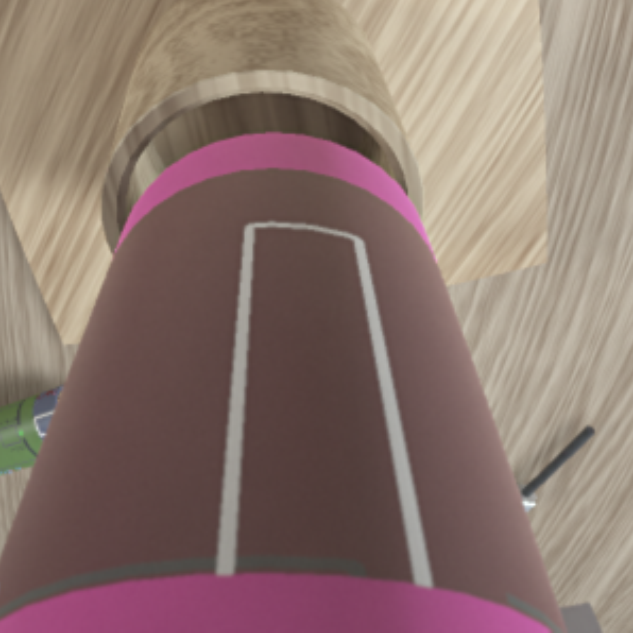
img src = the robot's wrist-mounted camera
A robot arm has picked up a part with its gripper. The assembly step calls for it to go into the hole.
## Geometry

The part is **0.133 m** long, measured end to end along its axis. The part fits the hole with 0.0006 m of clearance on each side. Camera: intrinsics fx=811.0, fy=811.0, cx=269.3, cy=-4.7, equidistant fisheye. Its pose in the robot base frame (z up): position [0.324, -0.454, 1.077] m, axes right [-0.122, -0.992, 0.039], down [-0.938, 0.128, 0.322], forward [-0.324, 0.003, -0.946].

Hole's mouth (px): (263, 219)
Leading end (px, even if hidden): (274, 273)
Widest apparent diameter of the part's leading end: 287 px
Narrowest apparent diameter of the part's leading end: 244 px
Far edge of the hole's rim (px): (270, 321)
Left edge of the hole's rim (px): (126, 225)
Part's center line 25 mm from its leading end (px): (273, 348)
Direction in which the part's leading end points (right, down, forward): [0.01, -0.19, 0.98]
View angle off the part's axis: 30 degrees
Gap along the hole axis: 24.8 mm
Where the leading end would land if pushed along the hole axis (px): (269, 202)
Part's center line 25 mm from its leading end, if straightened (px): (280, 364)

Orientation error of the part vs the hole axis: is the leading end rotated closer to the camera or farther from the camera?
Farther

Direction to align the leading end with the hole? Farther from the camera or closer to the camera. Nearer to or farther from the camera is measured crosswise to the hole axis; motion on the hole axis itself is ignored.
Farther

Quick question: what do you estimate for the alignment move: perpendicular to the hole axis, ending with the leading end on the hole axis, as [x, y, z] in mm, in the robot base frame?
[-4.2, 1.8, 0.0]

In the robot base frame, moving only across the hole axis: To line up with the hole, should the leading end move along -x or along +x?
-x

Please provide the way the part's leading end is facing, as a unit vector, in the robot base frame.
[-0.15, -0.03, -0.99]

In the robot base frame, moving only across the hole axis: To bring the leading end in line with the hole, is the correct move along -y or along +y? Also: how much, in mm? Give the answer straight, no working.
1.8 mm +y

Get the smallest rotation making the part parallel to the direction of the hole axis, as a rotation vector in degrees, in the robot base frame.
[2, -8, 0]

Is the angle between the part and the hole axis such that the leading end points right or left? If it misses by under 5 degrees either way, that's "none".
none

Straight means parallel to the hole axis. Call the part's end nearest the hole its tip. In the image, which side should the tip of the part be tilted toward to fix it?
Left
